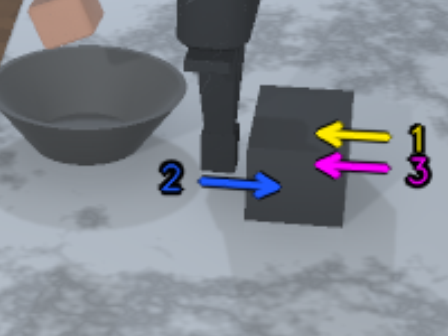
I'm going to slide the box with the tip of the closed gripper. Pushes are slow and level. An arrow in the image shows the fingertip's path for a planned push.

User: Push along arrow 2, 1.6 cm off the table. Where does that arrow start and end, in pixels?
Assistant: From (202, 181) to (276, 186)

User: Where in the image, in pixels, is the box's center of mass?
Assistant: (300, 154)

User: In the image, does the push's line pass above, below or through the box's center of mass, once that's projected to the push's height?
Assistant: Below it

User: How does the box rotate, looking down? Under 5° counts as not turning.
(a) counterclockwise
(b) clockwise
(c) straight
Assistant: a
